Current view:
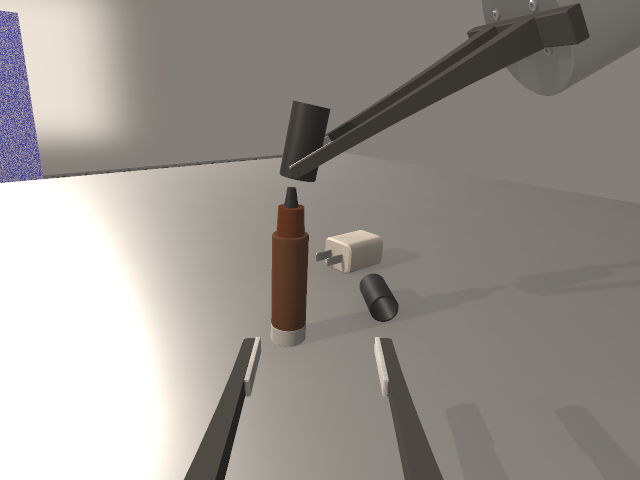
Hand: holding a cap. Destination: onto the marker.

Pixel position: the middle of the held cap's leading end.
x=297, y=177
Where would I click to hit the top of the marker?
x=291, y=187
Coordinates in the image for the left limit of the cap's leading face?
x=279, y=173
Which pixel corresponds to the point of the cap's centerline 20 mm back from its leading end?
x=305, y=137
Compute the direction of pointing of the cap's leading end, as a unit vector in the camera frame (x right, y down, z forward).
[-0.21, 0.94, 0.27]
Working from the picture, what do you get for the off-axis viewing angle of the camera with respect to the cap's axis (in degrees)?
81.8
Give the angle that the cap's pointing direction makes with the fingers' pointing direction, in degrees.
48.0
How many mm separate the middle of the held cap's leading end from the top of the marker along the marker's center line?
6.7 mm
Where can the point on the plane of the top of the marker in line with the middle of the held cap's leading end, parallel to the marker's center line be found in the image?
x=297, y=190
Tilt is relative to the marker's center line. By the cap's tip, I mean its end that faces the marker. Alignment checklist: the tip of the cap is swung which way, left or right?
left
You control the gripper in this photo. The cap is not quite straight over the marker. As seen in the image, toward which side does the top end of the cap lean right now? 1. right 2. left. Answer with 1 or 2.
1
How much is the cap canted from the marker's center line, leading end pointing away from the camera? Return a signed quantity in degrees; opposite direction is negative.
-2.4
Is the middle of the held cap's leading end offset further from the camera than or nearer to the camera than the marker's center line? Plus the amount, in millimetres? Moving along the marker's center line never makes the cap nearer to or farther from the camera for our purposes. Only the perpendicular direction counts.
Can't tell exactly from this view: somewhere between 15.0 mm nearer and 4.0 mm nearer. I'd look again from closer, or from another side.
